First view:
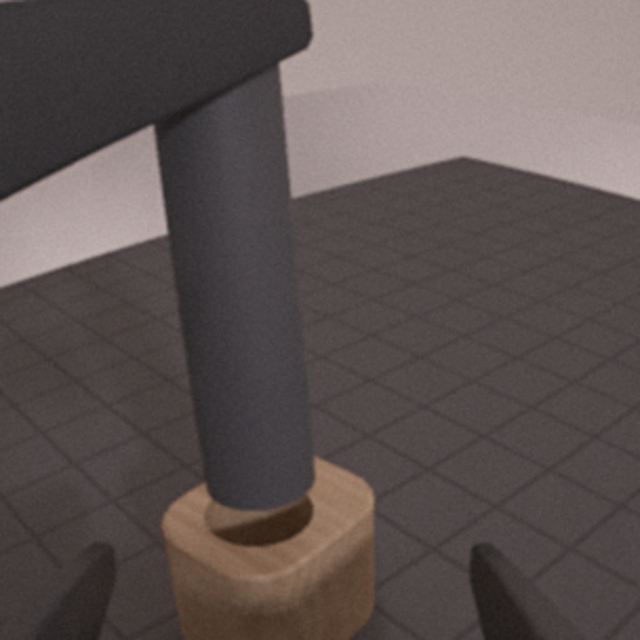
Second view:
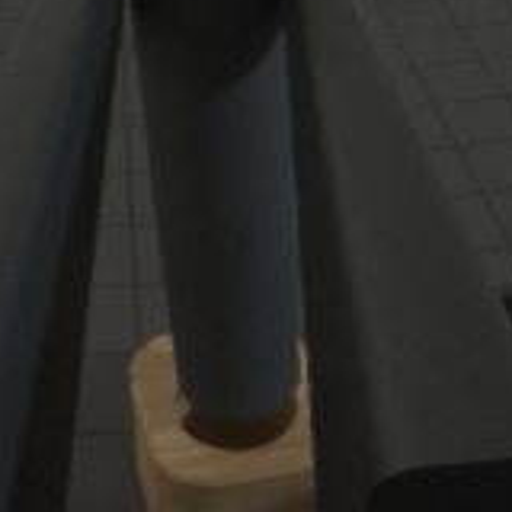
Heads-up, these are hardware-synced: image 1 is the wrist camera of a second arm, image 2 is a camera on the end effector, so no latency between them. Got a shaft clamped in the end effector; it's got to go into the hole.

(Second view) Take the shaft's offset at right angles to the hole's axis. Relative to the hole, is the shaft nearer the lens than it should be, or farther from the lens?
Farther

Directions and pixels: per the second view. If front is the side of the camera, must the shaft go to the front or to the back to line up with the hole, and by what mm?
To the front, 0.8 mm.

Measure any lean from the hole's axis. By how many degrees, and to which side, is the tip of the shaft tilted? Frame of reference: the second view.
4° to the right

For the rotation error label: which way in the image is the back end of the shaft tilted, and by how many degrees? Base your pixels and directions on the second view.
Left, 4°

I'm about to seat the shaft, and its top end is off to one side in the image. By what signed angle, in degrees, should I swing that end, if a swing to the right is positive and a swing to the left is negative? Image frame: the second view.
4°
